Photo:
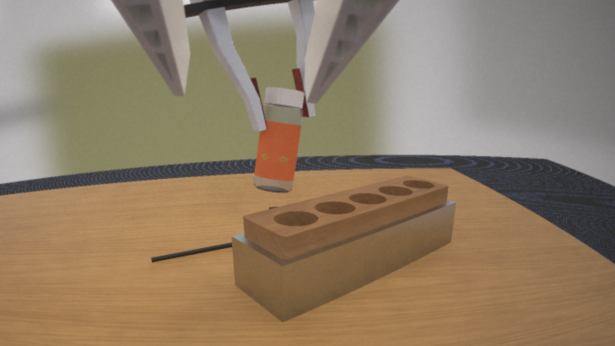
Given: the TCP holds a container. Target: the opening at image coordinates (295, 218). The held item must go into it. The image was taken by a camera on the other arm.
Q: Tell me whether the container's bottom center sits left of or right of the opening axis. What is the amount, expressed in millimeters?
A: 17.2 mm left
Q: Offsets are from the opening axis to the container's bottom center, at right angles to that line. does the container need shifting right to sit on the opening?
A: yes
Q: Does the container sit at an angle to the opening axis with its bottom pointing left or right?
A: Left
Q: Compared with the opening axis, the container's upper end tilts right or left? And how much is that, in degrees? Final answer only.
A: 10° right
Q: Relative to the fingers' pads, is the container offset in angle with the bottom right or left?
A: Left
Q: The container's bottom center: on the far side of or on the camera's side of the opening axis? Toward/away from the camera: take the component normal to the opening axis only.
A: Far side
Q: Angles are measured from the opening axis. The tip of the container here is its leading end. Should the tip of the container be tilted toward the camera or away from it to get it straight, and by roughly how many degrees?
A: Away from the camera, 5°
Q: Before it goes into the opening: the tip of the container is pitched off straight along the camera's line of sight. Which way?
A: Toward the lens
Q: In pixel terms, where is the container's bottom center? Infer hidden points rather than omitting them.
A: (272,189)
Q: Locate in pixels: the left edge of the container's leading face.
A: (255,186)
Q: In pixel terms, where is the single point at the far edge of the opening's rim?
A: (295,211)
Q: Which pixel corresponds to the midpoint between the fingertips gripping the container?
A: (285,122)
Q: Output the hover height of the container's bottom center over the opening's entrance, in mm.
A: 18.2
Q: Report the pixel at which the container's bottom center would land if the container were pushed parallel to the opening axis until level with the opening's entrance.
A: (273,211)
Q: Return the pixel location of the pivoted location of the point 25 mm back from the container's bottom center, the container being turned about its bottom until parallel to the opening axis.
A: (270,157)
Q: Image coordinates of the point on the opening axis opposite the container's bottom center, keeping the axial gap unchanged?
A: (295,194)
